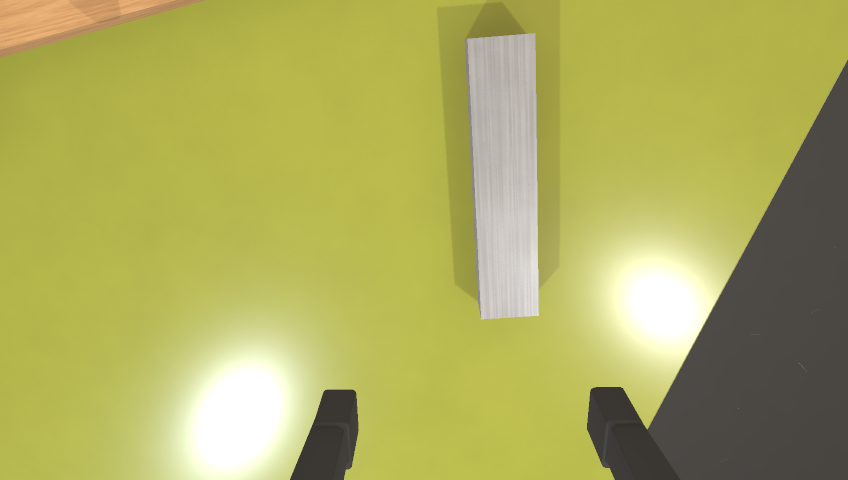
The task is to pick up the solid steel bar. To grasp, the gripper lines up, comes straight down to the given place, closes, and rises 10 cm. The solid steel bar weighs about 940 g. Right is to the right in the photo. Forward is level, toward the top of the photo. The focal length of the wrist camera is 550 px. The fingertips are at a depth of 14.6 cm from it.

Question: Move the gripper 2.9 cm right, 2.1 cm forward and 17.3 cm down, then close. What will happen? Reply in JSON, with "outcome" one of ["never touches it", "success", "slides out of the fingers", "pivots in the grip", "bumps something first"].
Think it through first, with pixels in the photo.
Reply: Open fingertips: (448, 186) and (560, 185)
Their height above the table: 1.2 cm
Way in: clear.
The fingers overlap it by 1.2 cm from their tips.
Width at the pads: 3.3 cm
Once gripped, the pads press on it head-on.
Weight: about 940 g
Center of mass: (503, 183), 0.1 cm horizontally from the middle of where it's gripped
The pads can hold that.
Answer: {"outcome": "success"}
